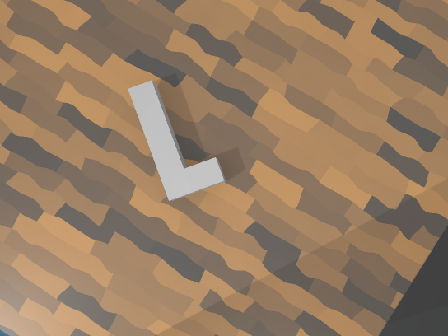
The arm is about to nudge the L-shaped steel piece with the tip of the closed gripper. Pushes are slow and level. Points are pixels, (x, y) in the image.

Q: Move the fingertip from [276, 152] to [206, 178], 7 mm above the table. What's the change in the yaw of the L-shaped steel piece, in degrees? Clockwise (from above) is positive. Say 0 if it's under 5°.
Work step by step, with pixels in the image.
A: In the image, it goes mostly left.
The center of mass is at [172, 149].
The push's line passes below the center of mass.
Pushing left, below the center of mass, turns it clockwise.
Answer: 15
